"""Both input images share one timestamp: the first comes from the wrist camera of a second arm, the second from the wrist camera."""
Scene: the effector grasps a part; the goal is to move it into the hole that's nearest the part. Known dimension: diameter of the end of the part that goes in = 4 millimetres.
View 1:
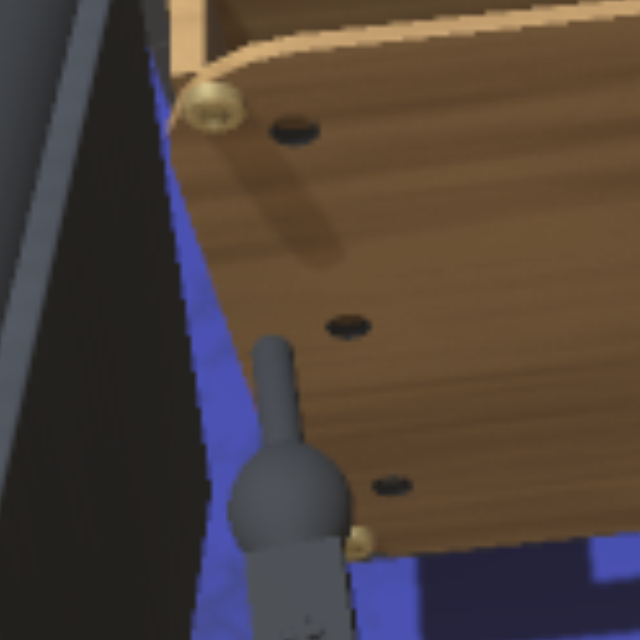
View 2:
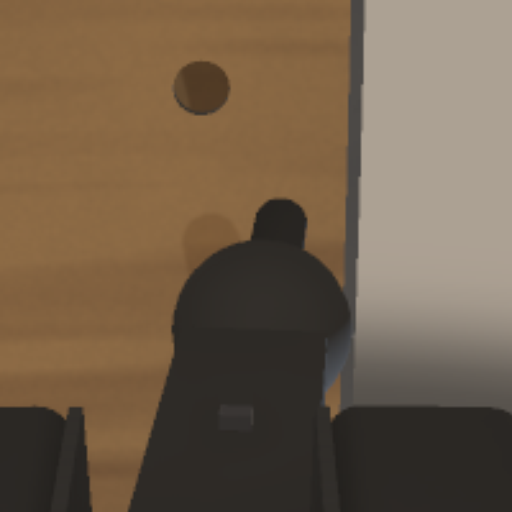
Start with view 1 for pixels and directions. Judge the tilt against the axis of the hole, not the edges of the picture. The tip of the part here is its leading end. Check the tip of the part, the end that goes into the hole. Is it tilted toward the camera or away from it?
Away from it
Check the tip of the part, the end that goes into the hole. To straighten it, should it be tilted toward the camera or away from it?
Toward the camera
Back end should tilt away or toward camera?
away
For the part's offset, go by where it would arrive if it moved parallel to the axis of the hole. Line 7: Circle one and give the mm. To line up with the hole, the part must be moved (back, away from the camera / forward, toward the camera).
Back, away from the camera, 8.3 mm
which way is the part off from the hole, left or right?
left
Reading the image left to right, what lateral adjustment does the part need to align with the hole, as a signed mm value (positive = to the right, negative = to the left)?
+7.5 mm
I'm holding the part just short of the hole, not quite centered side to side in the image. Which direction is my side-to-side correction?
Rightward.
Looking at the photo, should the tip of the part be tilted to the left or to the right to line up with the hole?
To the right.
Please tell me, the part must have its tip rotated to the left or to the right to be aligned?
To the right.
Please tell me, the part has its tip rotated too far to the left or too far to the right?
Too far to the left.
